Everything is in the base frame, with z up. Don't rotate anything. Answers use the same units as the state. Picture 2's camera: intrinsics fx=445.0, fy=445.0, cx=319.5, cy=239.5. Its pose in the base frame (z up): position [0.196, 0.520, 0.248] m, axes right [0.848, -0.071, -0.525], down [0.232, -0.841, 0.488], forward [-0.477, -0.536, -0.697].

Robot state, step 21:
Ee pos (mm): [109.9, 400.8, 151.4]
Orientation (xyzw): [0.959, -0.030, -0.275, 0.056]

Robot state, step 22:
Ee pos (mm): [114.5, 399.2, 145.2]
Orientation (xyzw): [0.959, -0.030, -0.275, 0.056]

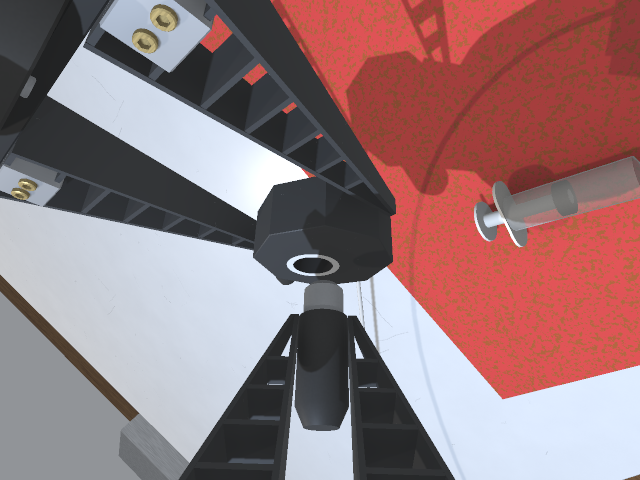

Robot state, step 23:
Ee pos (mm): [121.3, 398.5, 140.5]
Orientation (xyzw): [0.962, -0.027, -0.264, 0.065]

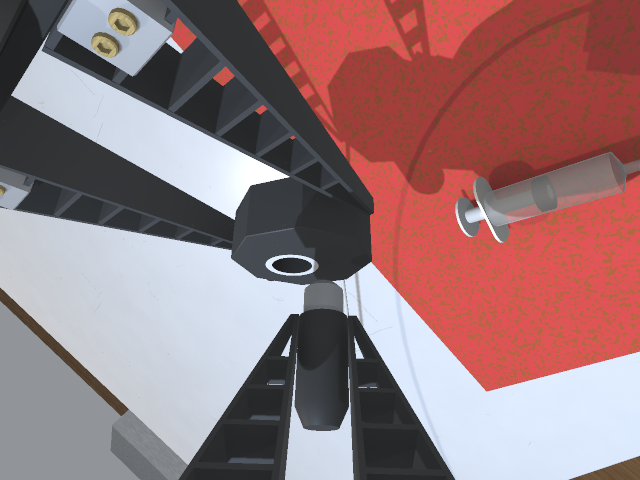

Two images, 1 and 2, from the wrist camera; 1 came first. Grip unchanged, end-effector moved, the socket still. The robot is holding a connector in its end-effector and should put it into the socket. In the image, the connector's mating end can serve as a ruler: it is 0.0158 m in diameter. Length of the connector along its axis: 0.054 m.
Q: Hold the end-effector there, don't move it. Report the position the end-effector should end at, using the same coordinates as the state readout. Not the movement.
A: [121.3, 398.5, 140.5]
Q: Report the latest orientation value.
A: [0.962, -0.027, -0.264, 0.065]
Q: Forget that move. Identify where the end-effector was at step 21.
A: [109.9, 400.8, 151.4]
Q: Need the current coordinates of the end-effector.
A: [121.3, 398.5, 140.5]
